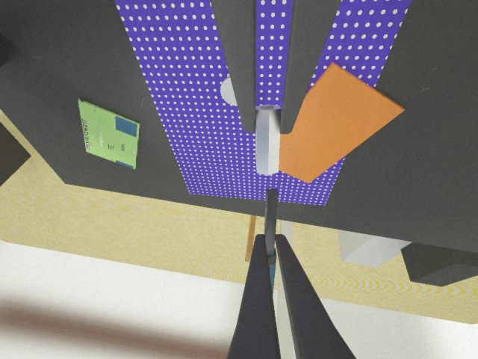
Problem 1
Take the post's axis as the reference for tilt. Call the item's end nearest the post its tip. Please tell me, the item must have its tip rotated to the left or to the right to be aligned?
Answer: To the left.
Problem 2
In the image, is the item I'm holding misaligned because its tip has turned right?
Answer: Yes
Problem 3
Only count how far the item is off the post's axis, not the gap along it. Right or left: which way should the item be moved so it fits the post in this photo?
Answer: right
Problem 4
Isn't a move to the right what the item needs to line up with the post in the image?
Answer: Yes
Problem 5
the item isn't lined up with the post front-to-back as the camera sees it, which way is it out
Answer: back, away from the camera
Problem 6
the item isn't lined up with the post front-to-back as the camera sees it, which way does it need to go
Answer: forward, toward the camera
